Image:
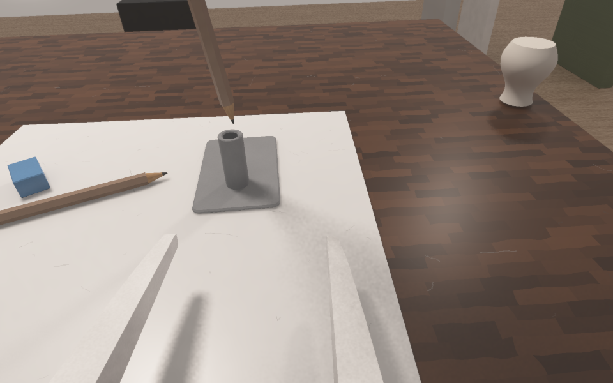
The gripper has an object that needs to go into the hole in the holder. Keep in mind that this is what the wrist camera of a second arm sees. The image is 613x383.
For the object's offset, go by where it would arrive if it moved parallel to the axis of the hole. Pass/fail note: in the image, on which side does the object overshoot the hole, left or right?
Right

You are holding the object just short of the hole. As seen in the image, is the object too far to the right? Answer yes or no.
Yes

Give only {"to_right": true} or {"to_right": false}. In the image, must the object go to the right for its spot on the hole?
{"to_right": false}

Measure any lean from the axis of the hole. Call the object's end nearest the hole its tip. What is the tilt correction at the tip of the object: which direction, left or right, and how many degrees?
Left, 7°

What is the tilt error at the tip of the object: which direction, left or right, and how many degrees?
Right, 7°
